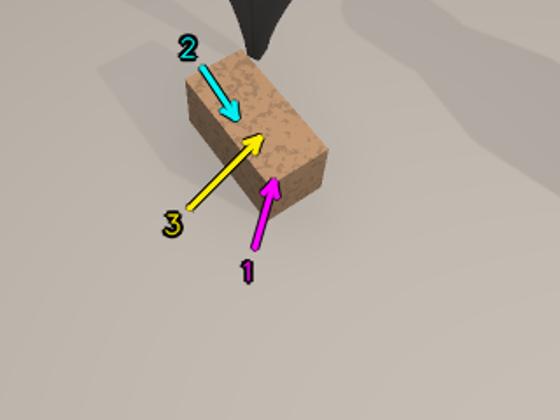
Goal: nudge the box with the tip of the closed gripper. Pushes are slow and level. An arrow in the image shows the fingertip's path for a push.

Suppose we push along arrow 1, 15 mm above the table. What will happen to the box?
It slides, and turns counterclockwise by about 10° (seen from above).
